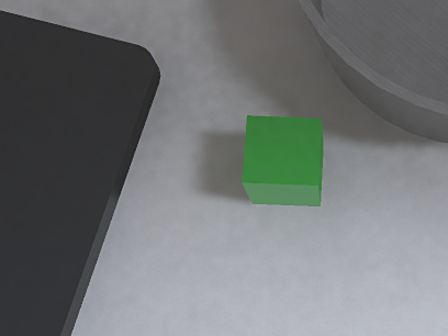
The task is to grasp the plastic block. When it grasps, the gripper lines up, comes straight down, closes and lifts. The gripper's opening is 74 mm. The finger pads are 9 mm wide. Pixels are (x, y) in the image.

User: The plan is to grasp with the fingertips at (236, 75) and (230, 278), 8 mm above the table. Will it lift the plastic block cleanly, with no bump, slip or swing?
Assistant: No.
